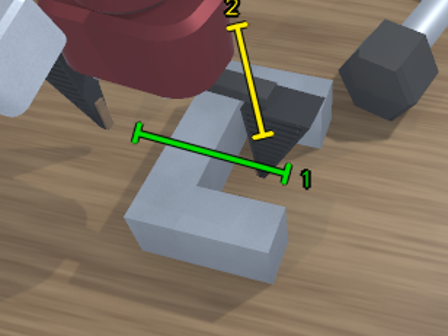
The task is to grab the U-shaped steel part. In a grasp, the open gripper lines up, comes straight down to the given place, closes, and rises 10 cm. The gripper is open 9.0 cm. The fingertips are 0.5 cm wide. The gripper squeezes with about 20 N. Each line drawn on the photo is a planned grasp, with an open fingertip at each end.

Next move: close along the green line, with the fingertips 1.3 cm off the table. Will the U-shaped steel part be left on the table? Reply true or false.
false
